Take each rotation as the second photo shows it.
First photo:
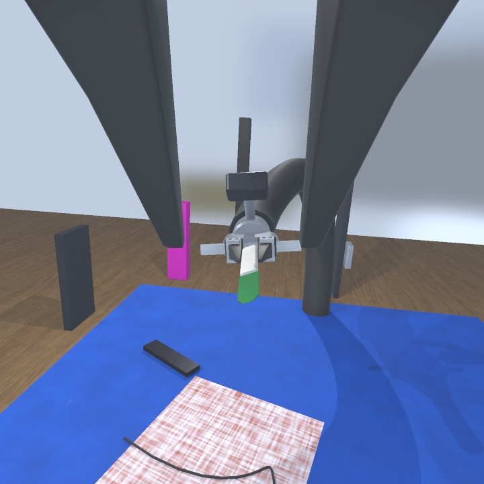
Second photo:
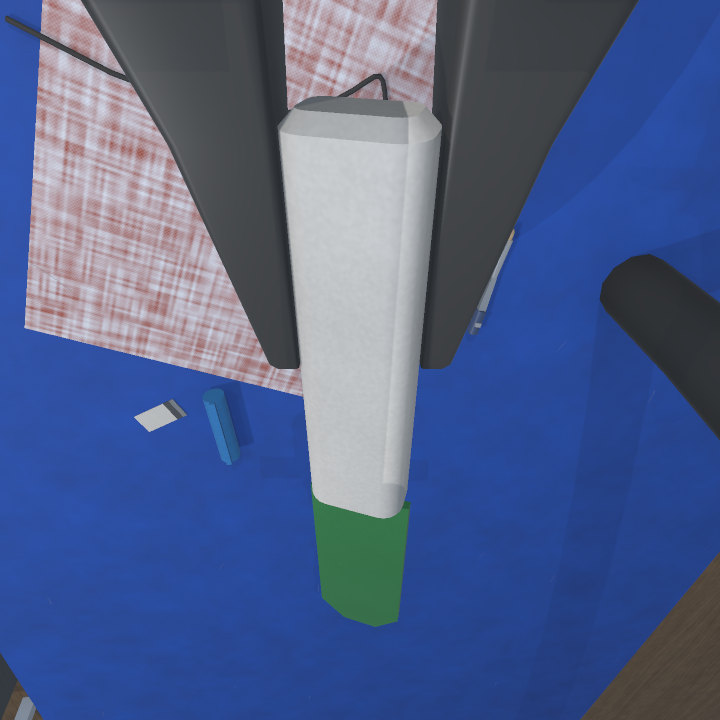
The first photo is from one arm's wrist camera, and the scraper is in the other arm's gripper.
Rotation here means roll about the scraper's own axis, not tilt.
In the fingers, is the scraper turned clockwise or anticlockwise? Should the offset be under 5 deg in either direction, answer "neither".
Clockwise
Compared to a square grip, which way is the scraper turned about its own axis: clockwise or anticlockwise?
Clockwise
